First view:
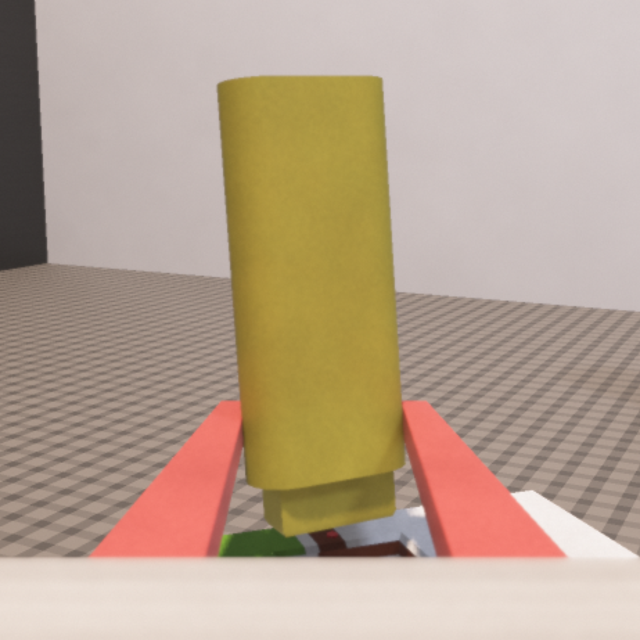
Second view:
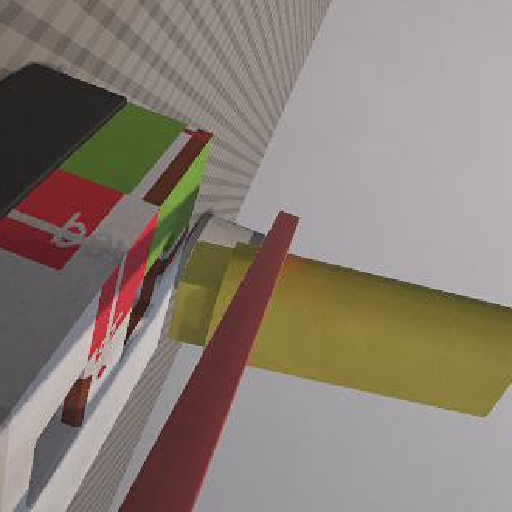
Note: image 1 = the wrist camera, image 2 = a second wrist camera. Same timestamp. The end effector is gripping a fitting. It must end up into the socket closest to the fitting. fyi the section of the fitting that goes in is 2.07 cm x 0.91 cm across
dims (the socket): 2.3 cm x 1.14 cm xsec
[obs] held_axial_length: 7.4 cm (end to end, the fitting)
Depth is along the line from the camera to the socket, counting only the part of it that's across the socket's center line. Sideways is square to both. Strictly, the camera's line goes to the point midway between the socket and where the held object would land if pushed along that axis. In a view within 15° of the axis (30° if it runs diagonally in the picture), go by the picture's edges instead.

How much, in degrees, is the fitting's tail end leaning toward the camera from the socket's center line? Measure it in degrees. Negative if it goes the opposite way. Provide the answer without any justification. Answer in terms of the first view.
-5
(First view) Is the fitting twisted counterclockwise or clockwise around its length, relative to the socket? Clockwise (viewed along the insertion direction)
counterclockwise
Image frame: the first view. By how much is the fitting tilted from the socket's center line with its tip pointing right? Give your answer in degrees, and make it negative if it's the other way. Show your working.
Tip at (330, 519)
50 mm back along its center line: (311, 228)
If it were straight, that would be at (331, 229)
The difference has a component of 20.9 px left
At about 6.06 px/mm, that's 20.9 / 6.06 = 3.4 mm
Its tail end leans asin(3.4 / 50) = 4° that way, so its tip points right
So: 4
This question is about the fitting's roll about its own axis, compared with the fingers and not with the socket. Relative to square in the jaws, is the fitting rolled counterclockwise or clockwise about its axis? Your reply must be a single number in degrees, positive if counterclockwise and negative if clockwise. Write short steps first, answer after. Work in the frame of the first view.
Across its tip, its midline runs from (276, 530) to (381, 509)
Square in the fingers, that would run from (273, 523) to (387, 516)
So it's rolled about 23° counterclockwise
So: 23
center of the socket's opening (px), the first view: (352, 557)
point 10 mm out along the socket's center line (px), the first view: (352, 502)
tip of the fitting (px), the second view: (182, 289)
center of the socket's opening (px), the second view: (146, 297)
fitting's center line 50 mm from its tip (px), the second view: (398, 339)
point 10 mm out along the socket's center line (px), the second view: (189, 313)
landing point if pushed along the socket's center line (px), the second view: (154, 278)
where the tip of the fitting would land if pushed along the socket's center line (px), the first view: (330, 555)
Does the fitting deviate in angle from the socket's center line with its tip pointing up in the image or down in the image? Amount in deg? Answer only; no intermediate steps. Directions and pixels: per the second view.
down, 6°
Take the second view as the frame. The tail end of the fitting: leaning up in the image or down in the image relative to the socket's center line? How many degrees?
up, 6°
